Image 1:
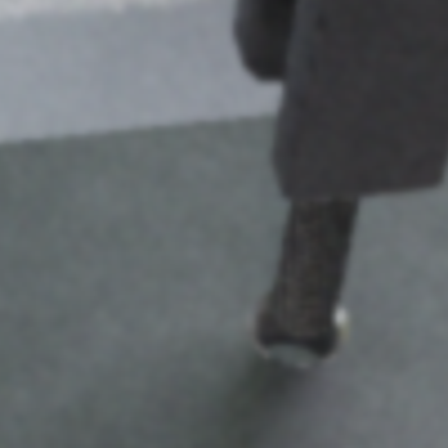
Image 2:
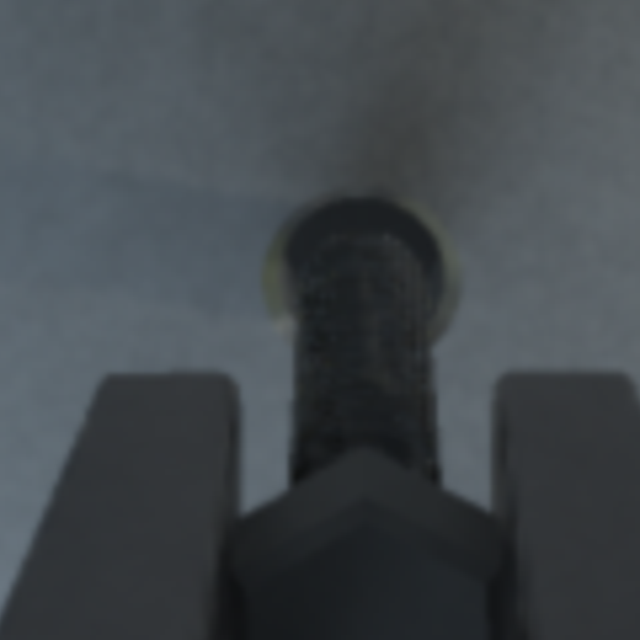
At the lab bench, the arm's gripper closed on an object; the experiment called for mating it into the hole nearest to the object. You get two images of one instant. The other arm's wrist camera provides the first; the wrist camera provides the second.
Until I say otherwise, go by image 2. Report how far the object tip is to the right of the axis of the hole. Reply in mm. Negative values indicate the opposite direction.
0.0

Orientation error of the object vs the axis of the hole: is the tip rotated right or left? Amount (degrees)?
0 deg

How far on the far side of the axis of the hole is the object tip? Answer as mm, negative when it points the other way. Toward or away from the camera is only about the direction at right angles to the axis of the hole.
-0.2
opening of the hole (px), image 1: (297, 326)
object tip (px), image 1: (302, 312)
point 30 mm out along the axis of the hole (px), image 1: (354, 43)
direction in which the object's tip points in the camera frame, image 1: [-0.02, 0.61, 0.79]
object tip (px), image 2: (362, 290)
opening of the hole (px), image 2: (362, 281)
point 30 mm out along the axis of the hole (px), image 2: (363, 612)
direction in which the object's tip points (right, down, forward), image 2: [0.00, -0.25, 0.97]
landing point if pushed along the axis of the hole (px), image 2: (362, 277)
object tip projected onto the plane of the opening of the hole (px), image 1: (300, 326)
